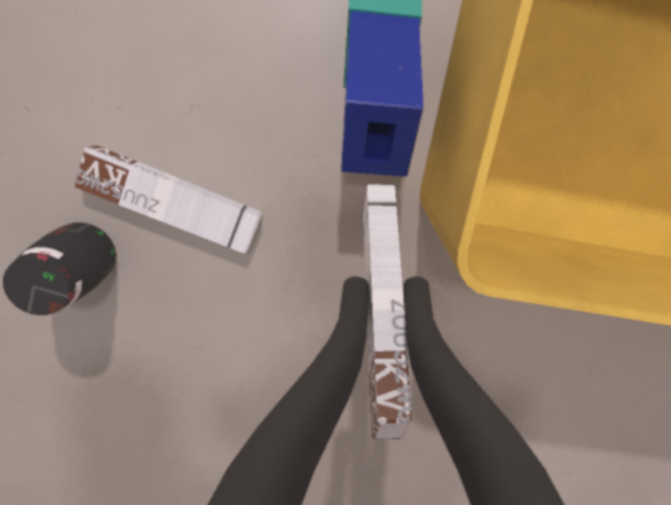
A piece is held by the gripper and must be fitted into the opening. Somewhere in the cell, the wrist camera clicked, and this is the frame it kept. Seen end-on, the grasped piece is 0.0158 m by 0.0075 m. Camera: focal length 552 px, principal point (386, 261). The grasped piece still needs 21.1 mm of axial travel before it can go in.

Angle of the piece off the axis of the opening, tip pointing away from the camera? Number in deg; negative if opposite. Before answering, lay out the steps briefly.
If it were straight, the piece would be seen about 52° from end-on
It's seen about 53° from end-on
Its tail end leans 53 - 52 = 1° farther from the camera, so its tip points closer to the camera
Answer: -1
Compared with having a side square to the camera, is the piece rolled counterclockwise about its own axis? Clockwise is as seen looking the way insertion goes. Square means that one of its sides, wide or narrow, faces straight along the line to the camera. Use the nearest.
No
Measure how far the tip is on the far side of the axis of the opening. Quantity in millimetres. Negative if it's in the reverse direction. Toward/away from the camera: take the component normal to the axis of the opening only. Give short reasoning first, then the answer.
Tip at (378, 200), opening at (379, 142)
Gap along the axis ≈ 21.1 mm
Pushed straight in, it lands at (378, 146)
Its miss has a component of 3.7 px farther from the camera
Scale that way ≈ 2.31 px/mm
Offset = 3.7 / 2.31 = 1.6 mm
Answer: +1.6
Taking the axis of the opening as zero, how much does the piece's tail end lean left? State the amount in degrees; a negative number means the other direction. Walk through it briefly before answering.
Tip at (378, 200)
50 mm back along its center line: (387, 367)
If it were straight, that would be at (376, 366)
The difference has a component of 10.8 px right
At about 4.15 px/mm, that's 10.8 / 4.15 = 2.6 mm
Its tail end leans asin(2.6 / 50) = 3° that way, so its tip points left
Answer: -3
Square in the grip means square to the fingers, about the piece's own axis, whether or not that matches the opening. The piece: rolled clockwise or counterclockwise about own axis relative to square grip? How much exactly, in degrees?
6° clockwise
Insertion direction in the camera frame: [0.00, -0.85, 0.53]
